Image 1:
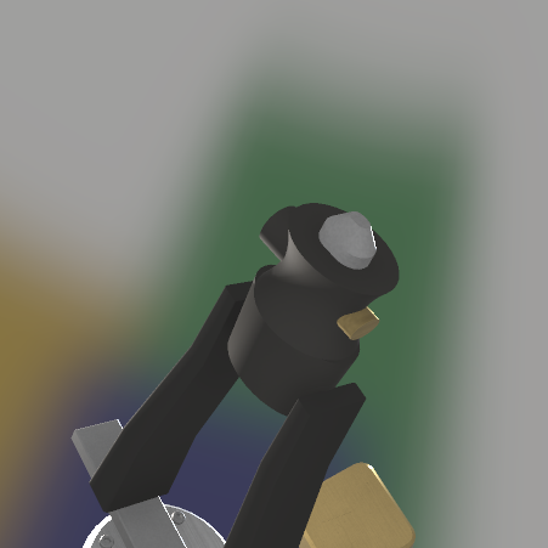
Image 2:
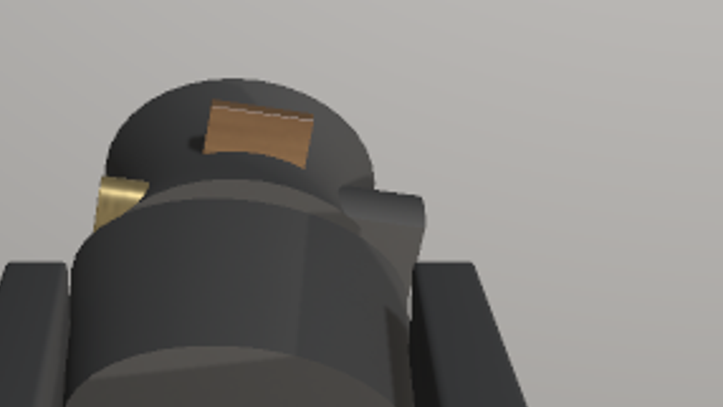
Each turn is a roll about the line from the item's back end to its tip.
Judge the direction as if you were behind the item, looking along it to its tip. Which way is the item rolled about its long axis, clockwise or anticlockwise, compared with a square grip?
Clockwise
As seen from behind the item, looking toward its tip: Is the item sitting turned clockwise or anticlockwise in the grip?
Clockwise
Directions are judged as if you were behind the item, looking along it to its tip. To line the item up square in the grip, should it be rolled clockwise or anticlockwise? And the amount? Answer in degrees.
Anticlockwise, 9°
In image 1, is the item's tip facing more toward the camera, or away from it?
Toward
